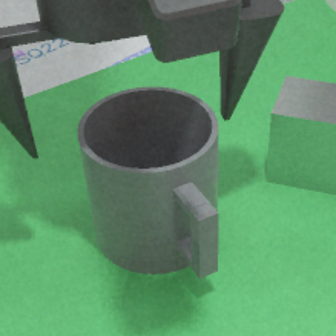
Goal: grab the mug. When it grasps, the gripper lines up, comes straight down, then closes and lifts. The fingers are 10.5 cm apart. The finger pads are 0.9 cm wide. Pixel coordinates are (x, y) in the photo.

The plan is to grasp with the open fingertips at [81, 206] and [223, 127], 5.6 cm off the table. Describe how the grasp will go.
It's held firmly, and lifts cleanly.
